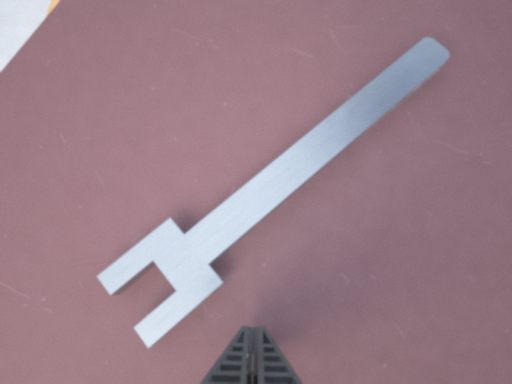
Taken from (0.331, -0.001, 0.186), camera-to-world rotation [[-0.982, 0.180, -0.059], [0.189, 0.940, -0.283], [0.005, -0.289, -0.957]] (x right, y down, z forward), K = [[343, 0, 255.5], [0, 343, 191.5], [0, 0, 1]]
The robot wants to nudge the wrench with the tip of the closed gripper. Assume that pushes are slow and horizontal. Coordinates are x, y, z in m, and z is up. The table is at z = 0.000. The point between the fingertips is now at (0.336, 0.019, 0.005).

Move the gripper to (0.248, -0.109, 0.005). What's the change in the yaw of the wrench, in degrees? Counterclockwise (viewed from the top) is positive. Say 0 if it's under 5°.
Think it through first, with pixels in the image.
The push goes from (253, 340) to (355, 86).
In the image, it goes mostly up.
The center of mass is at (284, 177).
The push's line passes right of the center of mass.
Pushing up, right of the center of mass, turns it counterclockwise.
Answer: 12
